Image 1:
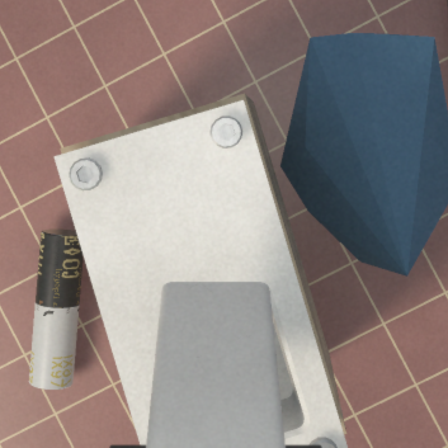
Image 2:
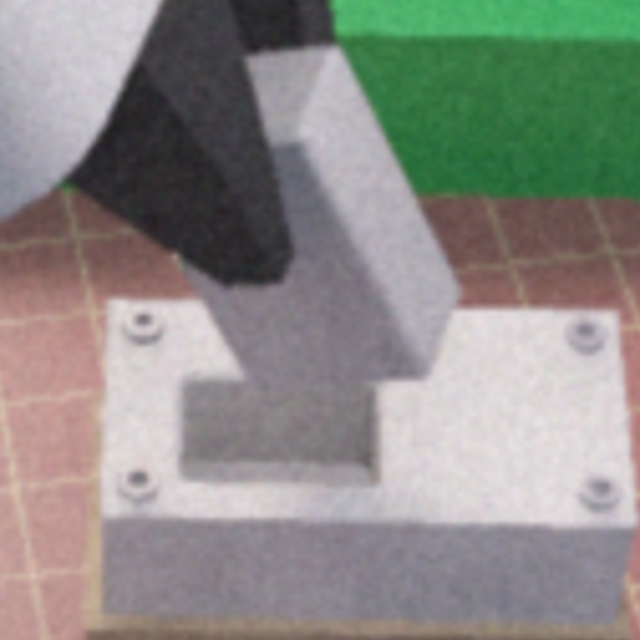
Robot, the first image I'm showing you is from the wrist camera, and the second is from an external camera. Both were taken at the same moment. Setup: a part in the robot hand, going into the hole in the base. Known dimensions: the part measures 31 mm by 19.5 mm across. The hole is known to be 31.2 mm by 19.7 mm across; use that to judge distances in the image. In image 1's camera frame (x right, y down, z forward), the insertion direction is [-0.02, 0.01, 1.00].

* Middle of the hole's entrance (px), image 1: x=241, y=369
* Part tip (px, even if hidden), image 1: x=215, y=346
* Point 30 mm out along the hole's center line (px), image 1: x=250, y=415
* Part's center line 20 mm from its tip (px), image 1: x=215, y=425
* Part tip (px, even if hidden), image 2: x=356, y=342
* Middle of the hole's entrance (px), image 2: x=280, y=429
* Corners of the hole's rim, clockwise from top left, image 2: x=180, y=376, x=379, y=381, x=382, y=483, x=178, y=479
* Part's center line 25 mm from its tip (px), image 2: x=294, y=226
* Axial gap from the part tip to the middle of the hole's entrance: 18.7 mm
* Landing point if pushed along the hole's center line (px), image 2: x=349, y=416
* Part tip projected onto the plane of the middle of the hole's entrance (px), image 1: x=213, y=325
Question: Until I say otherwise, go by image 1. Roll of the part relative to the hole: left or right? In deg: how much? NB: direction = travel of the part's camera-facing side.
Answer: Right, 16°
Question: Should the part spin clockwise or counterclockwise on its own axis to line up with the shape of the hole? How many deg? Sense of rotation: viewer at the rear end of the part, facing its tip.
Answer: Counterclockwise, 16°
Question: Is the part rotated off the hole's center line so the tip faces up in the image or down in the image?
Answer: Up
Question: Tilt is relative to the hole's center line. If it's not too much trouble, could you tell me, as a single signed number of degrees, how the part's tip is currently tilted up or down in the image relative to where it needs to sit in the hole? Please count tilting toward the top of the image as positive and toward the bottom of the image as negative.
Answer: +26°
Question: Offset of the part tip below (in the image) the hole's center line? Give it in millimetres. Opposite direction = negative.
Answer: -9.5
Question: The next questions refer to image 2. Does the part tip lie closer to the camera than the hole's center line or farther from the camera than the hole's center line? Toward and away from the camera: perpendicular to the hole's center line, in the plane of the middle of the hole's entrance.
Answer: Farther
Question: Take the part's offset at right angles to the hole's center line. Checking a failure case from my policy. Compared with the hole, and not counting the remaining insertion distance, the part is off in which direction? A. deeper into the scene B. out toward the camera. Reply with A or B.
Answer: A
